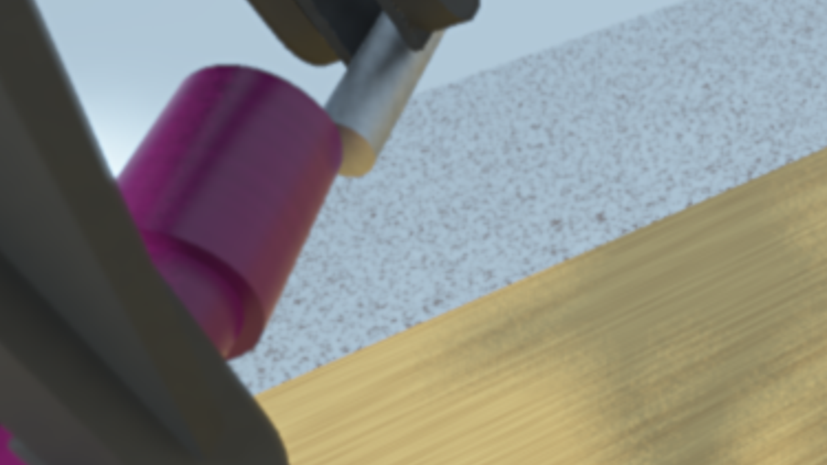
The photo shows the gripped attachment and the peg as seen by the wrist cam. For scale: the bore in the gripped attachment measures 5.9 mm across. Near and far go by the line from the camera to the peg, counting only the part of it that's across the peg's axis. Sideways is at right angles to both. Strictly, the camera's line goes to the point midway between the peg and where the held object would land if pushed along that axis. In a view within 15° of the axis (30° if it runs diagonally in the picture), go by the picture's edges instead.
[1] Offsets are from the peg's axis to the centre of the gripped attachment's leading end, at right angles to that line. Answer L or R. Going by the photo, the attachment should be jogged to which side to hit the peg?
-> R
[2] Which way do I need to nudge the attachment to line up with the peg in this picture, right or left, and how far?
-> Right, 5.6 mm
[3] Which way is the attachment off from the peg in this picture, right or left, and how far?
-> Left, 5.6 mm
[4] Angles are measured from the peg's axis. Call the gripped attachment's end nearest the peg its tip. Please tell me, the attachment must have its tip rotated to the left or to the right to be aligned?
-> To the right.
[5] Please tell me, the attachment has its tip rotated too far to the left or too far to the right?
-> Too far to the left.
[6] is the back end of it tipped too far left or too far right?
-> right
